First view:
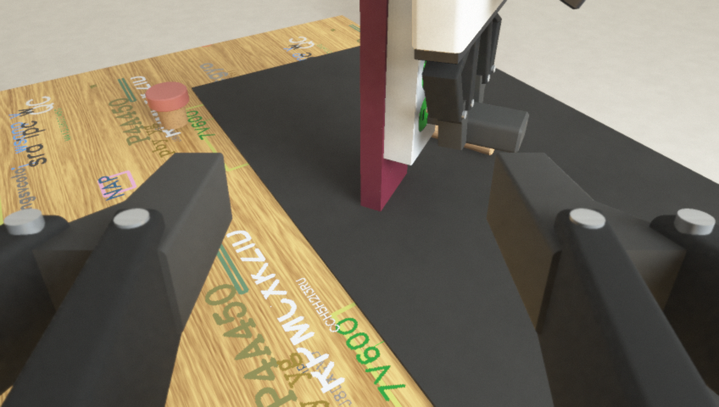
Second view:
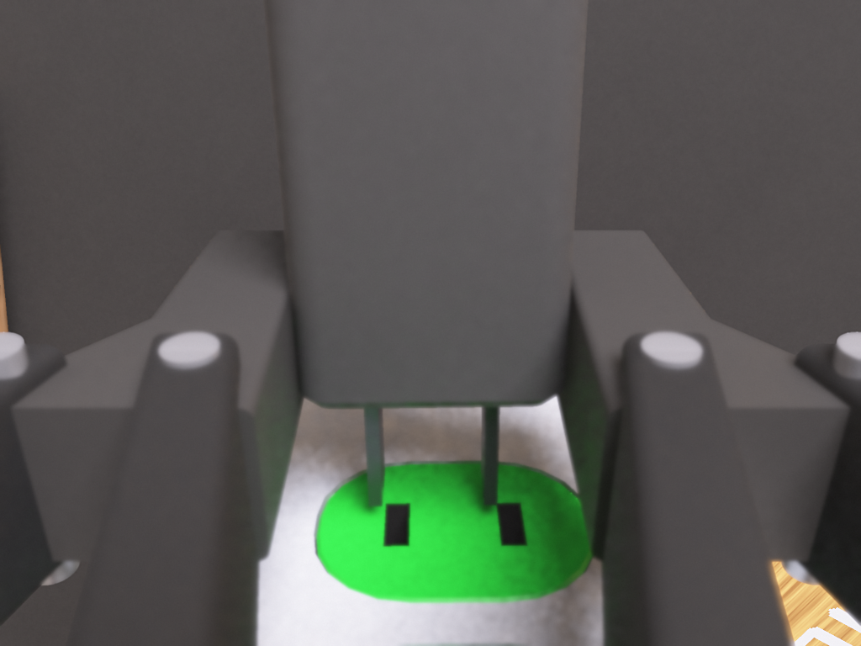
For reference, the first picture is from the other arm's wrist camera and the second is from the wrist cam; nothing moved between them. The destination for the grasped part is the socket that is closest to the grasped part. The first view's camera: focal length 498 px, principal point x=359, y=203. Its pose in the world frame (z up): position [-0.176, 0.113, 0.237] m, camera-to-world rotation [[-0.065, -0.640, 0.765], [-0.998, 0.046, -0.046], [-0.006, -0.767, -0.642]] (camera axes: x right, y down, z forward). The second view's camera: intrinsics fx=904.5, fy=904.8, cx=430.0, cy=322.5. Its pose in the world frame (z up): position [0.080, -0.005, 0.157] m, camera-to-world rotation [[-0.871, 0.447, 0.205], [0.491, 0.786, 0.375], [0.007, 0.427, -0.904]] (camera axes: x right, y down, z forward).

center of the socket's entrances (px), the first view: x=426, y=110
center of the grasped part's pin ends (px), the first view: x=430, y=114
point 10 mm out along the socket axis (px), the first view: x=441, y=113
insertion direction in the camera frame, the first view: [-0.90, -0.27, 0.34]
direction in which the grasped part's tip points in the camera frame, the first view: [-0.91, -0.26, 0.34]
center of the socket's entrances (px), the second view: x=454, y=523
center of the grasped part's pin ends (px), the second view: x=433, y=491
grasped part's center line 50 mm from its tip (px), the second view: x=426, y=35
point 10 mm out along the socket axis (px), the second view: x=455, y=447
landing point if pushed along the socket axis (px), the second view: x=433, y=504
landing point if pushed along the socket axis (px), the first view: x=427, y=113

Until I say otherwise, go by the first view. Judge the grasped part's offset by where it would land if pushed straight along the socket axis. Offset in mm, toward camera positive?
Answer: -4 mm

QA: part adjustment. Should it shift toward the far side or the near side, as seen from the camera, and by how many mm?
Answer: Near side, 4 mm

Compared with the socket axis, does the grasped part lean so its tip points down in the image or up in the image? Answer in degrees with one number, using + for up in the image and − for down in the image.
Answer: -1

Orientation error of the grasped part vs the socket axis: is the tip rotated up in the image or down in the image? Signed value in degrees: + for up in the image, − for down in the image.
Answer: -1

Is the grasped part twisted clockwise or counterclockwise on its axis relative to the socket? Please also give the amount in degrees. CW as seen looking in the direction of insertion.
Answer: 0°

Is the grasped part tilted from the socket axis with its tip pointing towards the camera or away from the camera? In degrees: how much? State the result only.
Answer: 0°
